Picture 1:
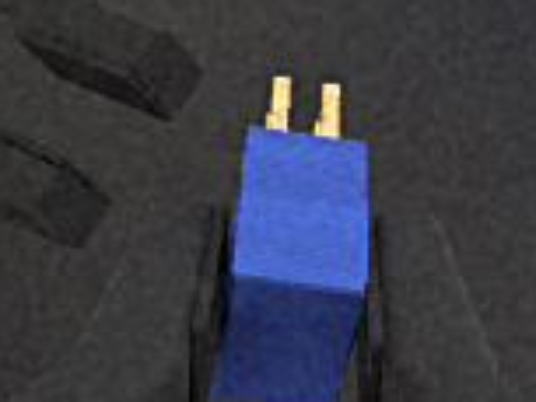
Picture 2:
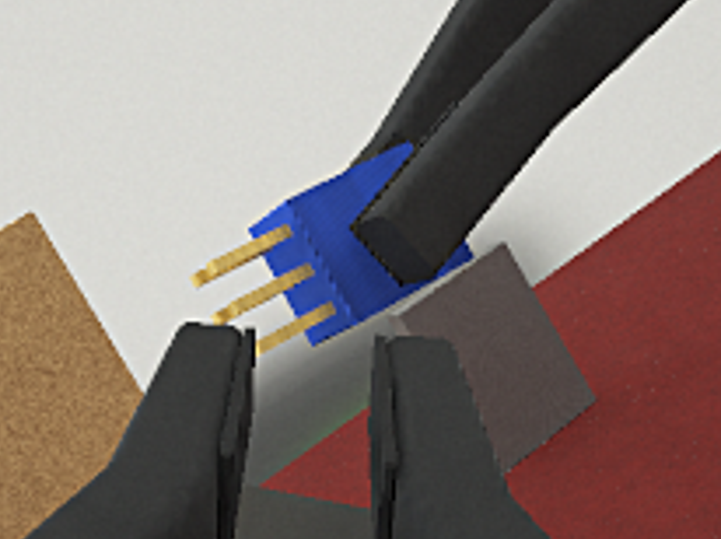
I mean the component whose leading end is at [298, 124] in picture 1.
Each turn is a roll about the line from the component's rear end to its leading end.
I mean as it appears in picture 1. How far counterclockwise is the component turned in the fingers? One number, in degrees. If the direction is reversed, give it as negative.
-6

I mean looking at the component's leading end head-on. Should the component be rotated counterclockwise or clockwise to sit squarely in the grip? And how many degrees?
Clockwise, 6°
